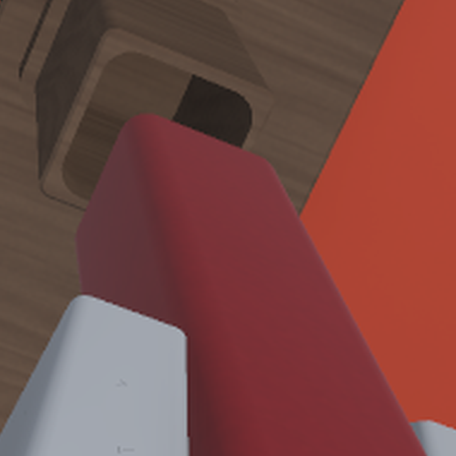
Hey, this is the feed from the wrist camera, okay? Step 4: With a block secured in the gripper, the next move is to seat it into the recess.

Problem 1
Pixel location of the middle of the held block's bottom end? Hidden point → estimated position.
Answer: [175, 208]
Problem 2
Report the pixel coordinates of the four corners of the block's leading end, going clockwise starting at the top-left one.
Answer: [133, 109], [278, 167], [214, 302], [71, 250]
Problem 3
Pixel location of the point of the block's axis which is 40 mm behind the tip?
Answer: [238, 411]
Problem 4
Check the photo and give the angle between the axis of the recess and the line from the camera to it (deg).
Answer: 18 degrees
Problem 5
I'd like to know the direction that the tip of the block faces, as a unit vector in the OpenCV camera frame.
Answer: [-0.12, -0.35, 0.93]
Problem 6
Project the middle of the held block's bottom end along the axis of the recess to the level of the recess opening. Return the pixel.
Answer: [156, 144]
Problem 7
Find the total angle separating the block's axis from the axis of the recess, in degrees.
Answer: 1 degree
